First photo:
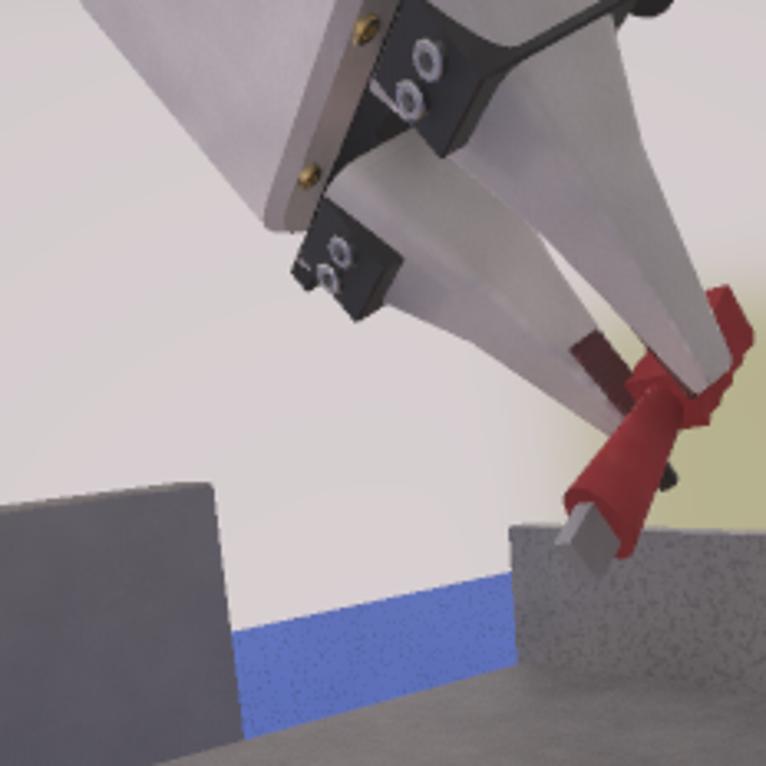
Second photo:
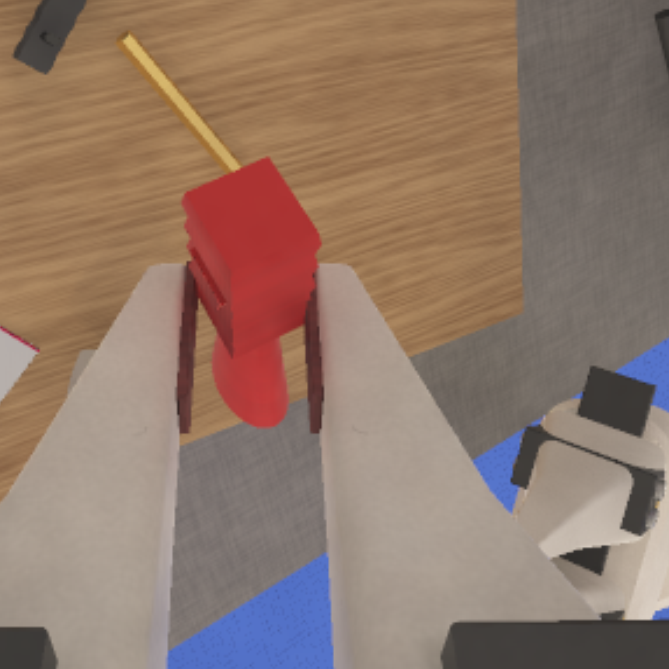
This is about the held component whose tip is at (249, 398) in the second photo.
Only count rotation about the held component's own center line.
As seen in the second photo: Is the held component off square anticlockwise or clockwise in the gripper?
Anticlockwise
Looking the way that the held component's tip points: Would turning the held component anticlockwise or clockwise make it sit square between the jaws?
Clockwise
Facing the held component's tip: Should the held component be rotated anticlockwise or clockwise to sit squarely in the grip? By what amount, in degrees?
Anticlockwise, 28°
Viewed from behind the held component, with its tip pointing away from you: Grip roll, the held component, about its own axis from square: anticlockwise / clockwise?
Anticlockwise
